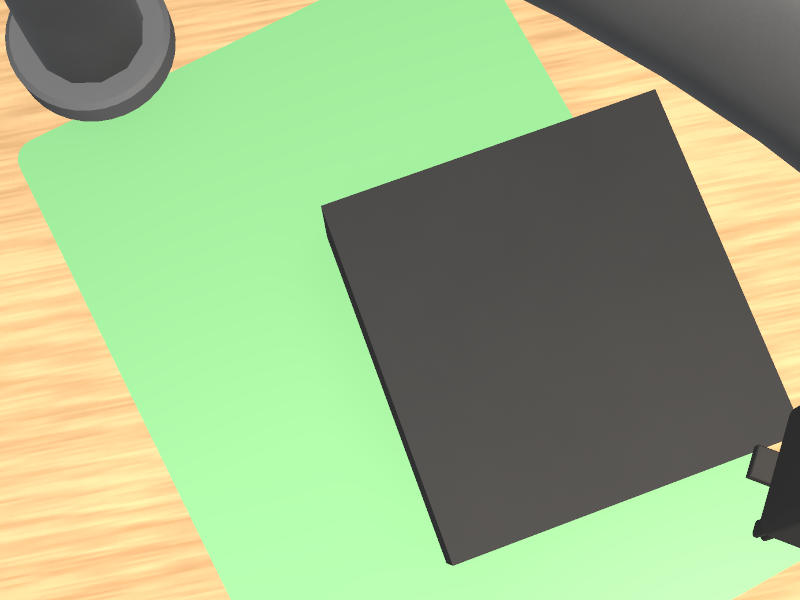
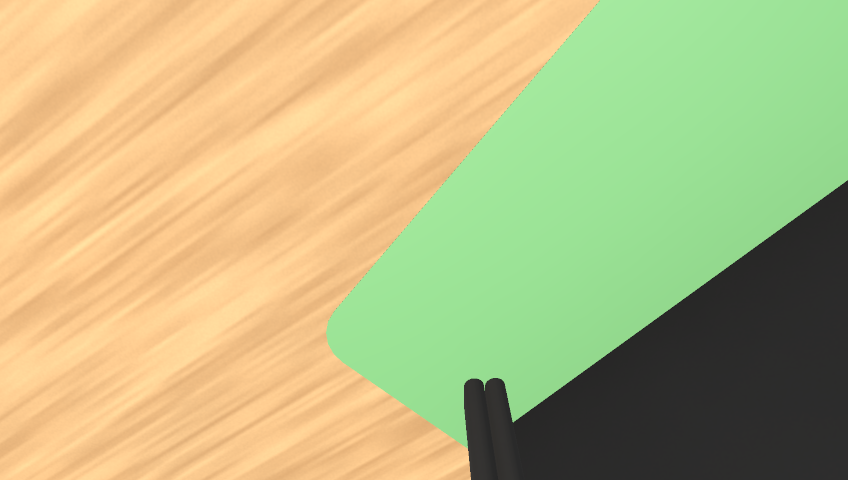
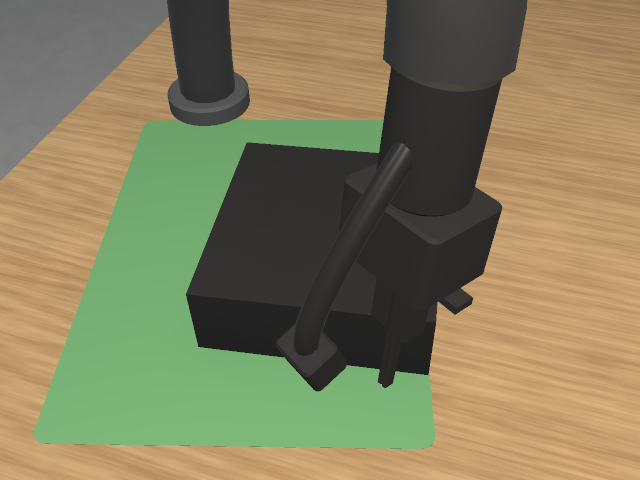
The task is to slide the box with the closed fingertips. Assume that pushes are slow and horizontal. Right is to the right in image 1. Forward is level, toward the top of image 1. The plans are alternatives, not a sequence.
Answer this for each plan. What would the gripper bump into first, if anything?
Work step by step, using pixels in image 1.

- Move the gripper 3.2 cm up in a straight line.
Path of the gripper's tip: [761, 530] to [783, 530]
Height above the table: 3.8 cm to 7.1 cm
Nothing is in the way.
Answer: Nothing

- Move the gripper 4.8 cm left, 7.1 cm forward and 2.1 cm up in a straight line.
Path of the gripper's tip: [761, 530] to [665, 379]
Height above the table: 3.8 cm to 5.9 cm
After 3.2 cm, a finger hits the box at [733, 459].
Answer: The box

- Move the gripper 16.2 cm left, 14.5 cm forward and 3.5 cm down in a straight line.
Path of the gripper's tip: [761, 530] to [426, 257]
Height above the table: 3.8 cm to 0.3 cm
After 3.3 cm, a finger hits the box at [718, 464].
Answer: The box

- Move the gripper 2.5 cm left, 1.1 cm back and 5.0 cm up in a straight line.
Path of the gripper's tip: [761, 530] to [742, 555]
Height above the table: 3.8 cm to 8.8 cm
Nothing is in the way.
Answer: Nothing
